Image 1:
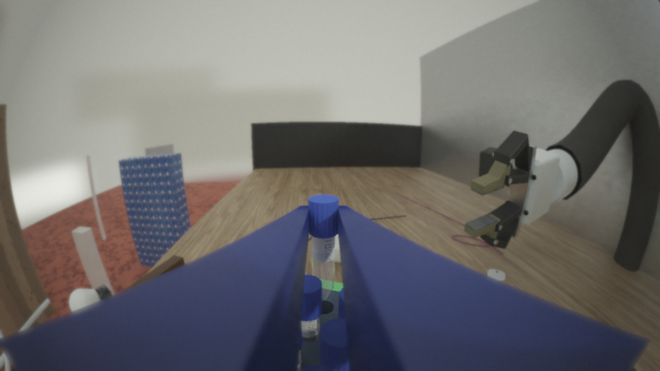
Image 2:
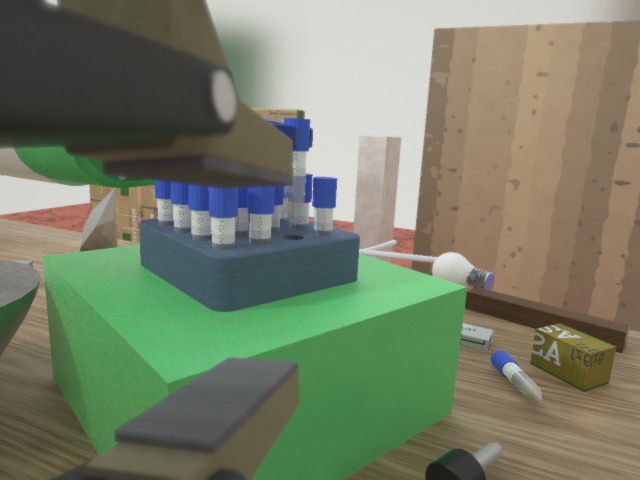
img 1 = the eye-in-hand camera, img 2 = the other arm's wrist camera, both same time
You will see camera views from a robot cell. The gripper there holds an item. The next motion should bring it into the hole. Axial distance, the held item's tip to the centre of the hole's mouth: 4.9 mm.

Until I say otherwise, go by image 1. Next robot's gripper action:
It's lined up and straight, so slide it straight in.
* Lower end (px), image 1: (323, 299)
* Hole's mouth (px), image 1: (323, 307)
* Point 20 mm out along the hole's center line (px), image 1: (323, 270)
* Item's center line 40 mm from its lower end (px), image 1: (323, 213)
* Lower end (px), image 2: (293, 226)
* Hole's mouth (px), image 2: (293, 237)
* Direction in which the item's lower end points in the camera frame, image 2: [-0.05, 0.97, 0.22]
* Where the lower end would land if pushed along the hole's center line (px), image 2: (293, 237)
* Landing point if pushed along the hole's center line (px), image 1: (323, 307)

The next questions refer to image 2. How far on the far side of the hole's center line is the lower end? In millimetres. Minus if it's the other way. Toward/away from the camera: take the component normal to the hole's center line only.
0.0
